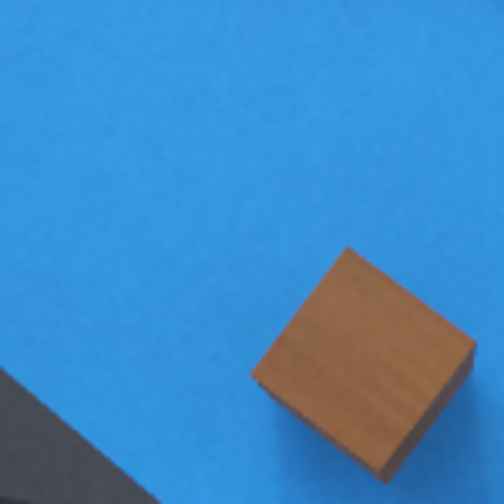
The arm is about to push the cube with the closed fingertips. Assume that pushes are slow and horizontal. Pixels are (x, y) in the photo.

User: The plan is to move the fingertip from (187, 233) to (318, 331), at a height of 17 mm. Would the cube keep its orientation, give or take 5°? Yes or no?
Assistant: Yes
